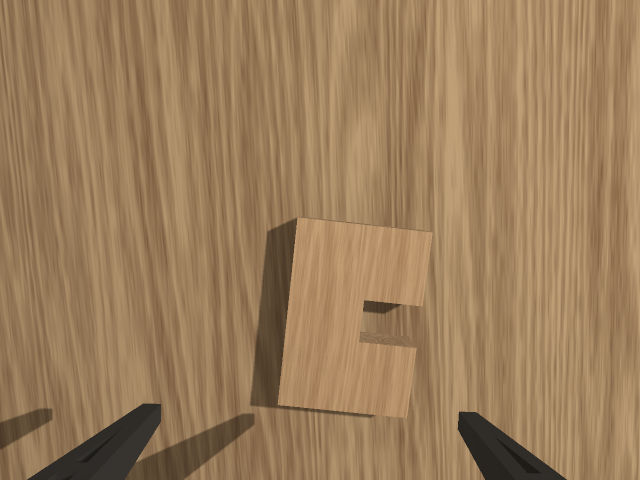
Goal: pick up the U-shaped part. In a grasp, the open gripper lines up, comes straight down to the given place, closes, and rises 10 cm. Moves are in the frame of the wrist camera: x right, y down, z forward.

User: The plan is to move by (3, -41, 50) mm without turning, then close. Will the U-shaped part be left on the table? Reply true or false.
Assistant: true

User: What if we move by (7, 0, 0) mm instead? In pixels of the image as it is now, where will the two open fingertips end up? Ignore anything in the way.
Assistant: (190, 412) and (487, 420)

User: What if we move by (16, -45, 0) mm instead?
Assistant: (227, 226) and (524, 236)

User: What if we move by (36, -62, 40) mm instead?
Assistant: (314, 180) and (520, 187)

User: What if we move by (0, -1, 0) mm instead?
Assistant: (160, 407) and (458, 415)
